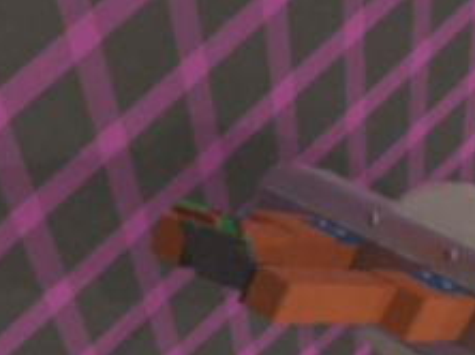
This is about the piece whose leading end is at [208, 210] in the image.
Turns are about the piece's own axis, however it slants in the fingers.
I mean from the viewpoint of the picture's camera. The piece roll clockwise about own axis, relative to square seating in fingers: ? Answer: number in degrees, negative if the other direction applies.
-9
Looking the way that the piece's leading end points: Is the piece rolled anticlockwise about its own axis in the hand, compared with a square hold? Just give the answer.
no
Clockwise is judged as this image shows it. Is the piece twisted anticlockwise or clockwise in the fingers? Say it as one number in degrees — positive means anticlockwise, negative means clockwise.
9
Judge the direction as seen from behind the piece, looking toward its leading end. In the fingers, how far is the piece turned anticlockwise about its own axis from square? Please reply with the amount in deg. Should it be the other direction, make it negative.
-9
